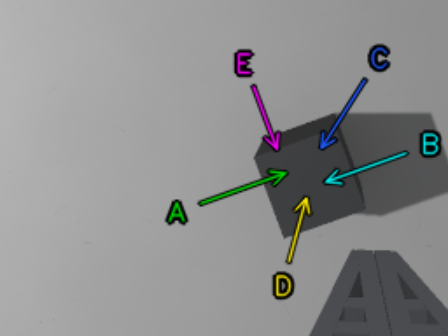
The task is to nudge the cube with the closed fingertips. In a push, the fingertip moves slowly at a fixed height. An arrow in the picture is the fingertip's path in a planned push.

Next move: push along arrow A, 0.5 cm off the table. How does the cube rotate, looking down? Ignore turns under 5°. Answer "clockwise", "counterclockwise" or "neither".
neither
